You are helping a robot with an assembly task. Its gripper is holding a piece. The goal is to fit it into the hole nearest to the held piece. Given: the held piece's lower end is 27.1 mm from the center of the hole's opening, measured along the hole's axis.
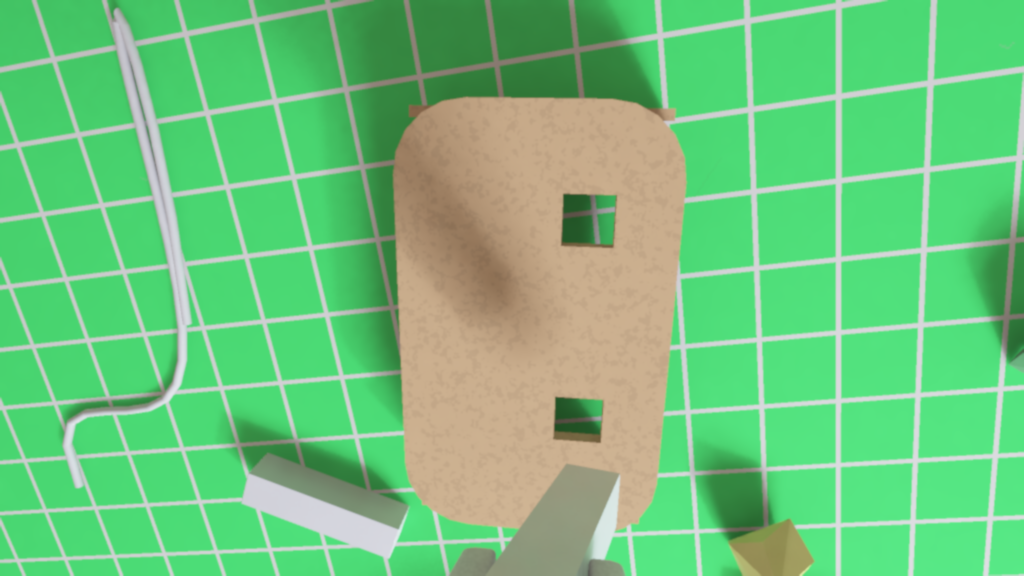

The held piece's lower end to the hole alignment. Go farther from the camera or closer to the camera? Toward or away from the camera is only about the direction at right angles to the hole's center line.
closer
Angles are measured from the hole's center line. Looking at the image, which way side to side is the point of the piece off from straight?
Right
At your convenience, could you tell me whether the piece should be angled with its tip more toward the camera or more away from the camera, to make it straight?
Toward
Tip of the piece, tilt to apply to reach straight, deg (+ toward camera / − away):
14°
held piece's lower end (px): (591, 494)
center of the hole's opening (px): (578, 420)
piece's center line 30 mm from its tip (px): (560, 552)
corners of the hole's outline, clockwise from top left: (554, 396), (603, 399), (600, 443), (553, 439)
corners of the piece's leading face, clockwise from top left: (566, 463), (620, 473), (616, 526), (562, 515)
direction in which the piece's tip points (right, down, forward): [0.33, -0.04, 0.94]
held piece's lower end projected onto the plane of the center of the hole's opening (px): (589, 436)
